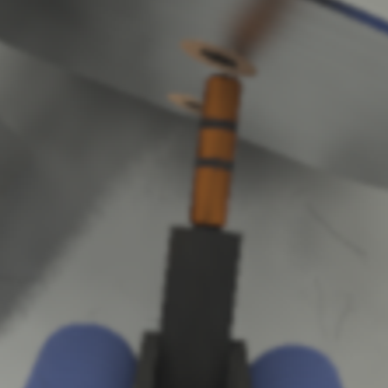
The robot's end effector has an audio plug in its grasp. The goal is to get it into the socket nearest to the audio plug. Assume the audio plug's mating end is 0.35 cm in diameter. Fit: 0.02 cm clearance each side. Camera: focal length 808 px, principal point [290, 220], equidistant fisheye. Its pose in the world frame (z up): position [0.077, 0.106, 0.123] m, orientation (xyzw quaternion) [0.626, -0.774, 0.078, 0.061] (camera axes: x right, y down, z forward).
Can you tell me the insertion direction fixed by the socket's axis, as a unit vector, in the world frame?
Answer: [0.84, -0.54, 0.00]
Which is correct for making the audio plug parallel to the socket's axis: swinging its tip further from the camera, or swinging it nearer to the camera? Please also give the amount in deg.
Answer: 1° further
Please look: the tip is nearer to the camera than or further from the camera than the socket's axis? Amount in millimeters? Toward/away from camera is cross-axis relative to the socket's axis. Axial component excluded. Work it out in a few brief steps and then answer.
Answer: Tip at [224, 76], socket at [219, 58]
Gap along the axis ≈ 1.3 mm
Pushed straight in, it lands at [230, 63]
Its miss has a component of 0.8 px further from the camera
Scale that way ≈ 2.85 px/mm
Offset = 0.8 / 2.85 = 0.3 mm
=> 0.3 mm further
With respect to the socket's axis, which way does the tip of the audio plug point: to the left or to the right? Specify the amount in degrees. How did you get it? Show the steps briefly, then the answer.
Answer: Tip at [224, 76]
20 mm back along its center line: [199, 296]
If it were straight, that would be at [144, 283]
The difference has a component of 55.7 px to the right
At about 11.26 px/mm, that's 55.7 / 11.26 = 4.9 mm
Its tail end leans asin(4.9 / 20) = 14° that way, so its tip points to the left
=> 14° left
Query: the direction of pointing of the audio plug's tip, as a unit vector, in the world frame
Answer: [0.95, -0.32, 0.01]
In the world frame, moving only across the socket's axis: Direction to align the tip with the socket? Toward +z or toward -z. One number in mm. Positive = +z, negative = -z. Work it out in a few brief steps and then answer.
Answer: Move to the right ≈ -1.1 mm, along [-0.54, -0.84, 0.02]
Move further from the camera ≈ -0.3 mm, along [-0.01, -0.01, -1.00]
z: -1.1 × 0.02 + -0.3 × -1.0 = 0.3 mm
=> 0.3
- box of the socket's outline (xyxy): [199, 49, 238, 67]
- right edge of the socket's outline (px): [238, 66]
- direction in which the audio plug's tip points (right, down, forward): [0.11, -0.99, 0.06]
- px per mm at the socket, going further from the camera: 2.9
